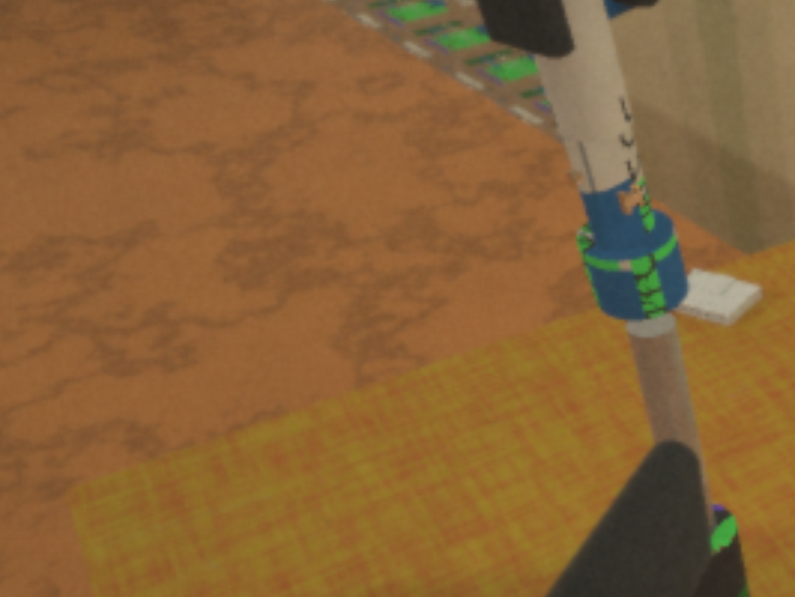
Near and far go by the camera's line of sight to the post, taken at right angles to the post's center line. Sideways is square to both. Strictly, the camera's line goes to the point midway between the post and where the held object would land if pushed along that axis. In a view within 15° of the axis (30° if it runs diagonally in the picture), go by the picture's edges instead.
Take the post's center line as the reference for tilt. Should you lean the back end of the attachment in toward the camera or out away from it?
away
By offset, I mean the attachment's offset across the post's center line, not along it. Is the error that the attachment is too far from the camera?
No
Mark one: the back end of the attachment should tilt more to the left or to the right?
right
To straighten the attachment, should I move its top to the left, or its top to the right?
Top to the right
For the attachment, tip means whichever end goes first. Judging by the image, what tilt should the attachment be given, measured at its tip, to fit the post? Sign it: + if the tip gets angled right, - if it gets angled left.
-3°
